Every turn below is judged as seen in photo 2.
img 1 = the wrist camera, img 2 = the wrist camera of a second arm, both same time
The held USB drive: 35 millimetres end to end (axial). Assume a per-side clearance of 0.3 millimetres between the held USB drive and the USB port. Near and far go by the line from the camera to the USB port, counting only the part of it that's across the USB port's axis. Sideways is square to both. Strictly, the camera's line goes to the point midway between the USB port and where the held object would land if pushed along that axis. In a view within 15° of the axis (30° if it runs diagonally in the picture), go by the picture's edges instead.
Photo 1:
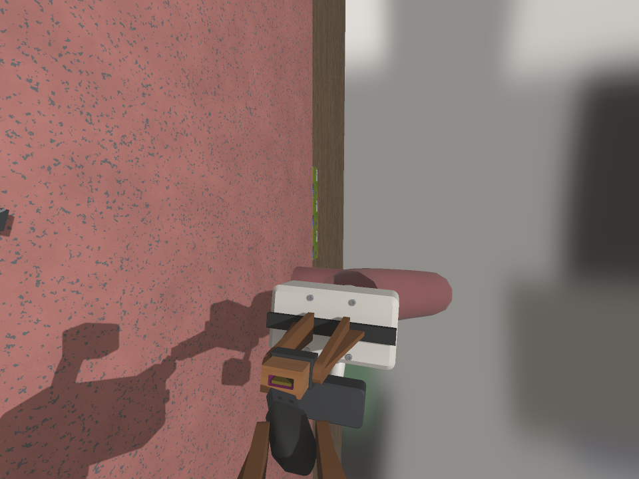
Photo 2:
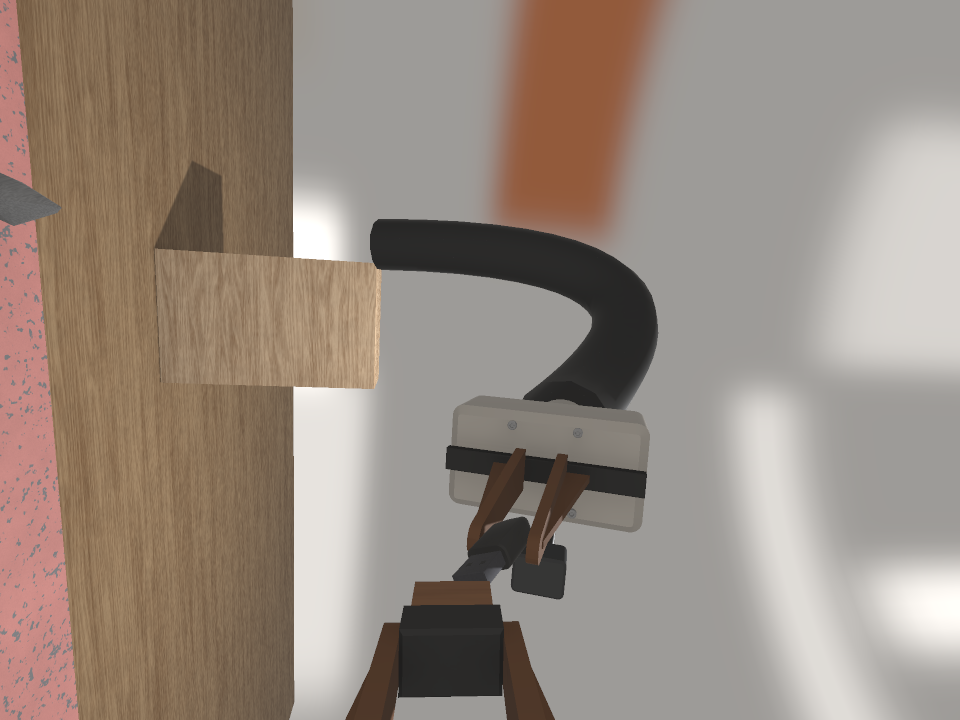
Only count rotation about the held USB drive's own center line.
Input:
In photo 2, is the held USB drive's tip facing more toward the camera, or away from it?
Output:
toward
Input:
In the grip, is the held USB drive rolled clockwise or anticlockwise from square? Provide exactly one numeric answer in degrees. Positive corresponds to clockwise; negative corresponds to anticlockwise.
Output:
-27
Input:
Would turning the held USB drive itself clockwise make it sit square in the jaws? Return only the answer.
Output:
yes
